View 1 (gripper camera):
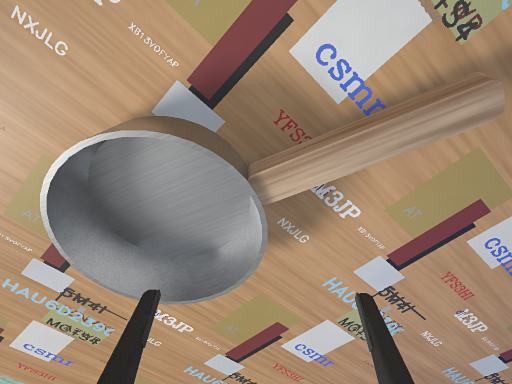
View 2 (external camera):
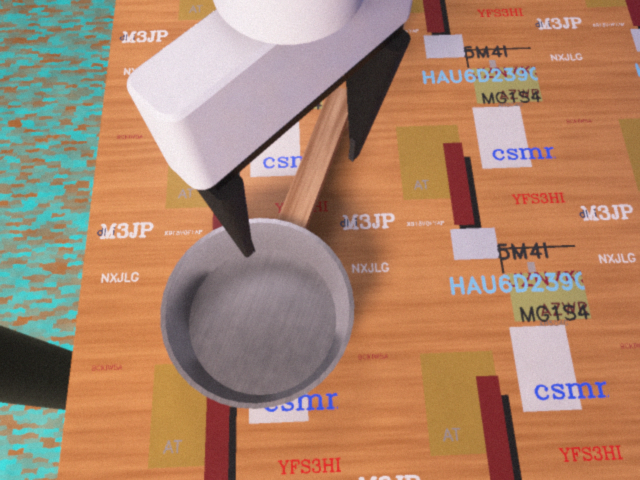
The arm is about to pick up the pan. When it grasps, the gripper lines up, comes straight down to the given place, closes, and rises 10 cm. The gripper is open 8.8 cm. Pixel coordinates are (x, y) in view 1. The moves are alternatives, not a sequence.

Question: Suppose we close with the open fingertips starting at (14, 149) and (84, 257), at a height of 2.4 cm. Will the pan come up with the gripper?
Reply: No

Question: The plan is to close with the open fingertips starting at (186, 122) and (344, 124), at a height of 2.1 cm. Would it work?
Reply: No

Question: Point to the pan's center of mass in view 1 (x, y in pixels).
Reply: (180, 202)
